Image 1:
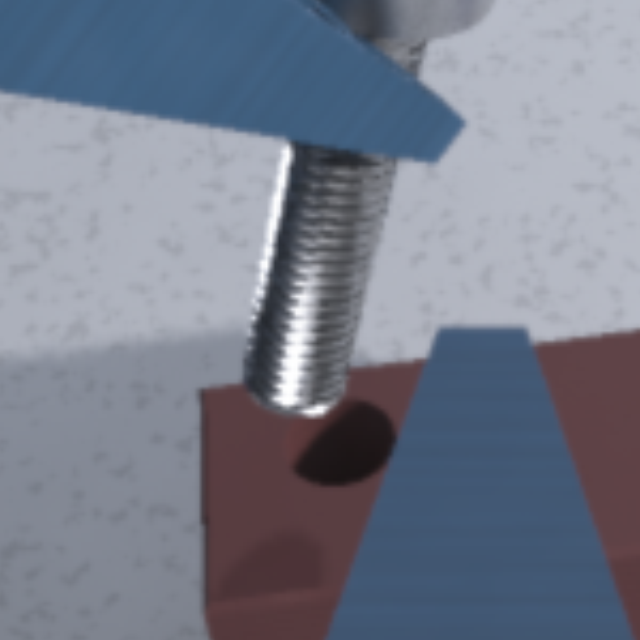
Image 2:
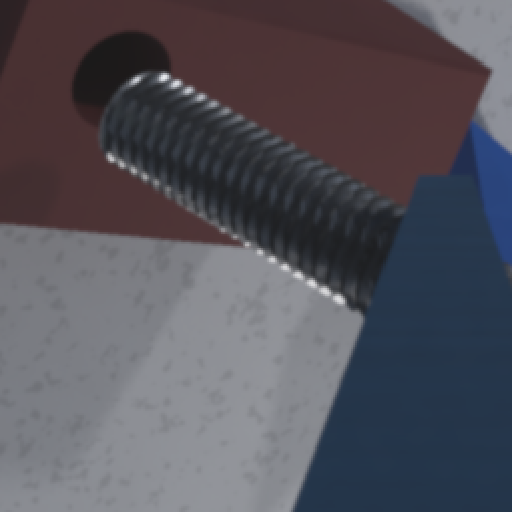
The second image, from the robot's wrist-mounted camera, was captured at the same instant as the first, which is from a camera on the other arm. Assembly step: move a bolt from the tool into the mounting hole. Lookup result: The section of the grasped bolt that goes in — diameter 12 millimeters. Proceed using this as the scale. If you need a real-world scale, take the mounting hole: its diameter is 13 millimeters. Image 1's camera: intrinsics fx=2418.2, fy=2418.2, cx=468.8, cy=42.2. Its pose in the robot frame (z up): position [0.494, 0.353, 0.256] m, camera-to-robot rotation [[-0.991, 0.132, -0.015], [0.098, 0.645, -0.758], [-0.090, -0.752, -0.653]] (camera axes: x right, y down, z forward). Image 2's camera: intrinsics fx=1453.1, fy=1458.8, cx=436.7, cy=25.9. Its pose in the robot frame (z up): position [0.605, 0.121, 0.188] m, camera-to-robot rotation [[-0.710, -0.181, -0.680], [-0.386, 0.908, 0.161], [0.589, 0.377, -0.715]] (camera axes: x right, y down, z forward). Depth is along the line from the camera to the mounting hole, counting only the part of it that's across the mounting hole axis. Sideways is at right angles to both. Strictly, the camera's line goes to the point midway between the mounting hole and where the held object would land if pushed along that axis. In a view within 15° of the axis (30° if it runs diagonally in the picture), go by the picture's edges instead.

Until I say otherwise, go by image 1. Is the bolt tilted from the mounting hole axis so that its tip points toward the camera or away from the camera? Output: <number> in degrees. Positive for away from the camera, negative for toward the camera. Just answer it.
-1

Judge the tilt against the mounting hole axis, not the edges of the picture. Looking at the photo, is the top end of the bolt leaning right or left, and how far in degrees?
Right, 17°

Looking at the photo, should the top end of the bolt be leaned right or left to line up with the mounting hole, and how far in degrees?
Left, 17°
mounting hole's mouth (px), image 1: (339, 441)
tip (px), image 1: (292, 381)
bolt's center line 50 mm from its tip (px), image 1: (371, 26)
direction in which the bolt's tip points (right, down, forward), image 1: [-0.20, 0.79, 0.58]
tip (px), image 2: (136, 116)
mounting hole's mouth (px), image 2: (122, 80)
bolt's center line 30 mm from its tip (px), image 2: (334, 232)
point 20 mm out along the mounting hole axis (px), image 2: (199, 153)
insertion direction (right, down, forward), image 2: [-0.59, -0.38, 0.71]
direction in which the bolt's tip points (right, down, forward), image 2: [-0.79, -0.37, 0.49]
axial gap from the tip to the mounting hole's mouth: 11 mm
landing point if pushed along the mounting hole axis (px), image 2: (94, 76)
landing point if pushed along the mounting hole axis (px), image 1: (306, 446)
